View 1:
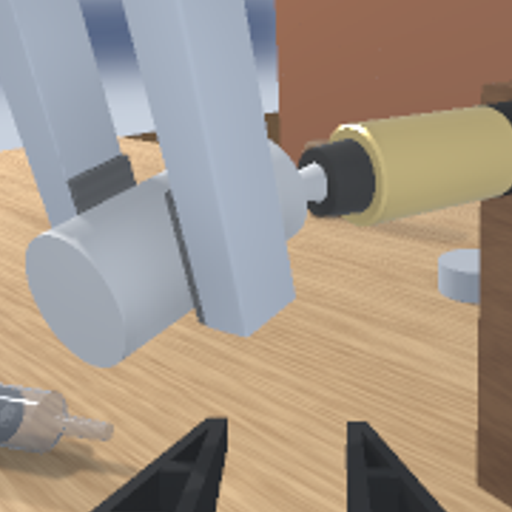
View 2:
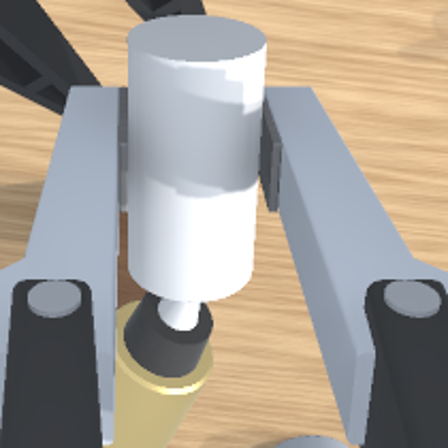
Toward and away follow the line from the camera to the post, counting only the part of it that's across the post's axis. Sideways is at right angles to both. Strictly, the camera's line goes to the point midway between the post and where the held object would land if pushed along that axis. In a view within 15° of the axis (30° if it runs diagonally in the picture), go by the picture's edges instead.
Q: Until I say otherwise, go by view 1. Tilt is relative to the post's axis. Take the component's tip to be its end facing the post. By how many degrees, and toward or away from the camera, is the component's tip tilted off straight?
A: 15 degrees, away from the camera.
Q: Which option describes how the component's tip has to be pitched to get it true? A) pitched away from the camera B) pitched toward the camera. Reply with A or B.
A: B
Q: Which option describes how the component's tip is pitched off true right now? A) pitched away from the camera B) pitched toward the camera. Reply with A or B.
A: A
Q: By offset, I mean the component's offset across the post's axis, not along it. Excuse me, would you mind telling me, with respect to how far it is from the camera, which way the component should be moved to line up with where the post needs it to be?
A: Farther from the camera
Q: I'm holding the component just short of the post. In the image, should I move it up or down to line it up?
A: down
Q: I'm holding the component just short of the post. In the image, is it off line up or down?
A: up
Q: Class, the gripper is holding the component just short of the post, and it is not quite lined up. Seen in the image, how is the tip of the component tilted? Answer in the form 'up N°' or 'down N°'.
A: up 16°
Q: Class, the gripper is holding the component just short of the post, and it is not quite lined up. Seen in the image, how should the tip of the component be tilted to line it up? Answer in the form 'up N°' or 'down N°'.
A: down 16°
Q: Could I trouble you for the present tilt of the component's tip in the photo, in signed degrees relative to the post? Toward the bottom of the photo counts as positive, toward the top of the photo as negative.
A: -16°
